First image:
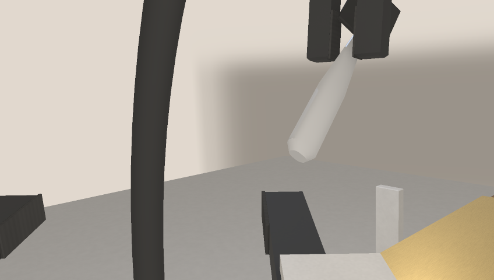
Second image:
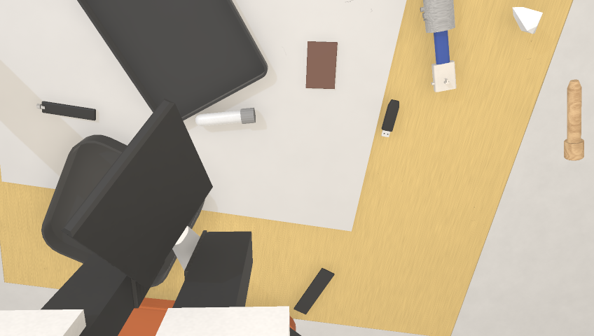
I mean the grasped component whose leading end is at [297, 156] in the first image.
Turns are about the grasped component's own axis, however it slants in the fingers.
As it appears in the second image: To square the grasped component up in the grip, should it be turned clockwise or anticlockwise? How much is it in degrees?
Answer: 28° anticlockwise
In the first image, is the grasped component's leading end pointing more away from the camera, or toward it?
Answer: toward
